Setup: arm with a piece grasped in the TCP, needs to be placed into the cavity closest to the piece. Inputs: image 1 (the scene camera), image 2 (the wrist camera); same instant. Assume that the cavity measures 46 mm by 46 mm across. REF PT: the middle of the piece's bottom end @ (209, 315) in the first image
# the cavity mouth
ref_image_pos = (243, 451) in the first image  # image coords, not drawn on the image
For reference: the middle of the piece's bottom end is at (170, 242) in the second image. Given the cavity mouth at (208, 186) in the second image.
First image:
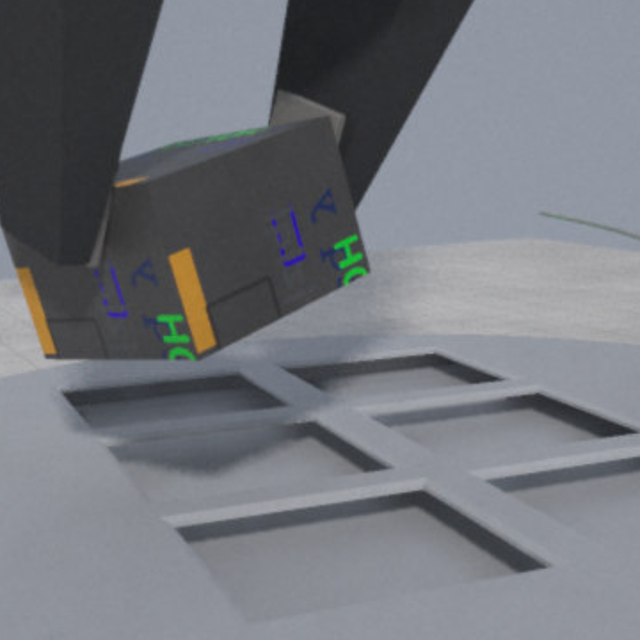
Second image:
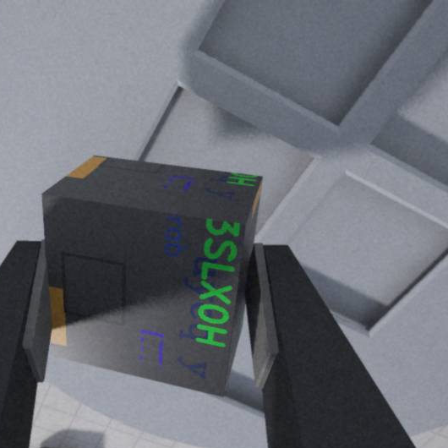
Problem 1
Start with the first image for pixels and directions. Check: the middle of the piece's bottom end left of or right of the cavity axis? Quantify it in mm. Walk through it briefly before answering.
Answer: Leading end at (209, 315), cavity at (243, 451)
Gap along the axis ≈ 28.8 mm
Pushed straight in, it lands at (215, 466)
Its miss has a component of 28.6 px left
Scale that way ≈ 5.24 px/mm
Offset = 28.6 / 5.24 = 5.5 mm
So: Left, 5.5 mm
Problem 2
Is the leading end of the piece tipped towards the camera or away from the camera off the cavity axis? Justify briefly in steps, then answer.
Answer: If it were straight, the piece would be seen about 81° from end-on
It's seen about 78° from end-on
Its back end leans 81 - 78 = 3° towards the camera, so its leading end points away from the camera
So: Away
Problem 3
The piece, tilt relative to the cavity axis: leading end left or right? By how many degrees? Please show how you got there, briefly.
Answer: Leading end at (209, 315)
20 mm back along its center line: (178, 212)
If it were straight, that would be at (204, 207)
The difference has a component of 26.1 px left
At about 5.56 px/mm, that's 26.1 / 5.56 = 4.7 mm
Its back end leans asin(4.7 / 20) = 14° that way, so its leading end points right
So: Right, 14°
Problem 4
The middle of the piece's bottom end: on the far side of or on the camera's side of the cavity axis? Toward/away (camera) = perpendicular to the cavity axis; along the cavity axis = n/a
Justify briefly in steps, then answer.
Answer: The first image: leading end at (209, 315), cavity at (243, 451)
The second image: leading end at (170, 242), cavity at (208, 186)
Let g be the gap along the axis, d the offset away from the first image's camera, and s the offset to the right in the first image
s ≈ -5.5 mm
In the first image it looks 25.4 mm out along the axis: 0.96 g + 0.26 d = 25.4
In the second image it looks -10.5 mm across the axis (right is positive): 0.73 d + 0.68 s = -10.5
Solving: g = 29.0 mm, d = -9.3 mm
So: Camera's side
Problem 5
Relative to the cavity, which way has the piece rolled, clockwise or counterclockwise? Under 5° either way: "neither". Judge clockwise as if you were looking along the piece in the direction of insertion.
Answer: Counterclockwise
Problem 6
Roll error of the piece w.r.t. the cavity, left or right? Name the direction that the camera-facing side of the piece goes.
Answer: Right
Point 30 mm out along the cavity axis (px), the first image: (237, 301)
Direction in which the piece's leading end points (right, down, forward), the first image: [0.24, 0.94, 0.24]
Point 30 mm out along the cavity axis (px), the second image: (209, 237)
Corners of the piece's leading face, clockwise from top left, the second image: (94, 155), (263, 176), (242, 326), (96, 296)
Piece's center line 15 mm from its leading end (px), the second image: (154, 268)
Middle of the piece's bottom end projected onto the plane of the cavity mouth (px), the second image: (174, 193)
